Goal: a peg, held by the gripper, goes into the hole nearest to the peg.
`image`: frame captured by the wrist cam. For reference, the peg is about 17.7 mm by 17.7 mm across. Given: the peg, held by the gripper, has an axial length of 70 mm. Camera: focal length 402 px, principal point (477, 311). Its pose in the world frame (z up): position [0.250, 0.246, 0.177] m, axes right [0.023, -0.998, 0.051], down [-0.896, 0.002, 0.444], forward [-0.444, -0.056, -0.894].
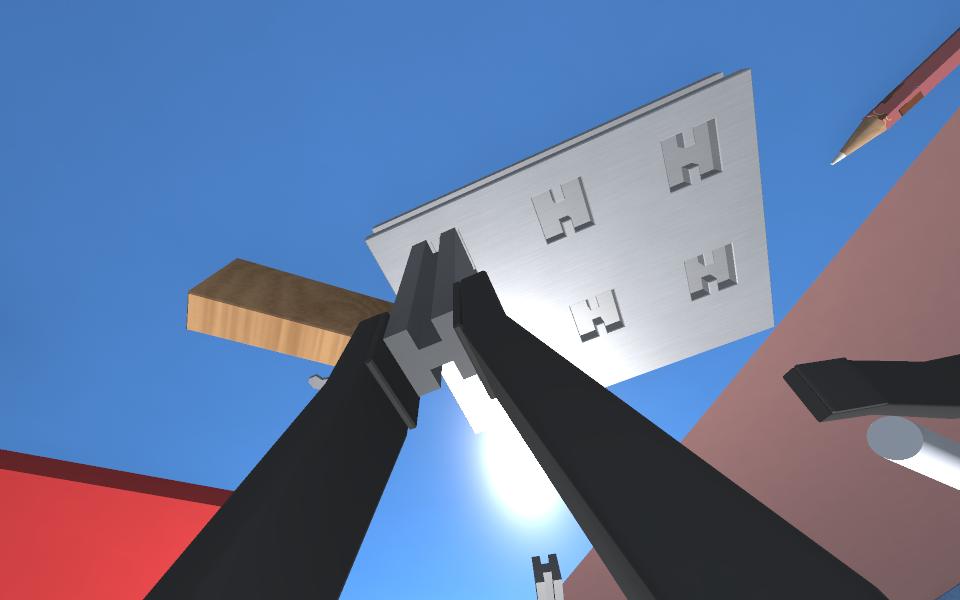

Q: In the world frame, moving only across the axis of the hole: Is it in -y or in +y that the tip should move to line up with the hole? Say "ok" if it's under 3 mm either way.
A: ok

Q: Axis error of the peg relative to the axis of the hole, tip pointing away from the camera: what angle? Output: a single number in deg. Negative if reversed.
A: 0

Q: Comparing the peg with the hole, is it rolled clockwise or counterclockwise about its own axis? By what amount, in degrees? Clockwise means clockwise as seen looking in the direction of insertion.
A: 0°

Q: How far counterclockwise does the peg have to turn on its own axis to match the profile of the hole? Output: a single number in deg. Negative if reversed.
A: 0

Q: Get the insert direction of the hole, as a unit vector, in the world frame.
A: [0.00, 0.00, -1.00]

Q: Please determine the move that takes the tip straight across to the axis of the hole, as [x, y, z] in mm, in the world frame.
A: [-3.9, -0.7, 0.0]

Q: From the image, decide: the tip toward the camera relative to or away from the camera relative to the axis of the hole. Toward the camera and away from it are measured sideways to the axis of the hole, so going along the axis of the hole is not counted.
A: Toward

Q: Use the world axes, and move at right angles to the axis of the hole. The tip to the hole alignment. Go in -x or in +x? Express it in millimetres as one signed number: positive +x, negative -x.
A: -3.9

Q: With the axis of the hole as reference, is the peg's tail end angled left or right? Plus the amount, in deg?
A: 0°

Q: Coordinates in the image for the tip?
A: (443, 257)

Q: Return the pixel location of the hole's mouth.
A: (445, 261)

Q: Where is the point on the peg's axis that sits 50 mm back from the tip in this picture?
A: (439, 316)

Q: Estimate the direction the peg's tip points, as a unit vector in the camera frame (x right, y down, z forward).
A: [-0.05, -0.44, 0.89]

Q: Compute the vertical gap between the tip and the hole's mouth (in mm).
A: 6.2 mm

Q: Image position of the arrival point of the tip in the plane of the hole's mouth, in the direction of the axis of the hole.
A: (443, 252)

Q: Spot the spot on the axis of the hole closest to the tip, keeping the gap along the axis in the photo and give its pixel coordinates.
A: (445, 266)

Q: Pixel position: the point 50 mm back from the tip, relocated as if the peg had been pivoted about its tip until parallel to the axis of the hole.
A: (439, 316)
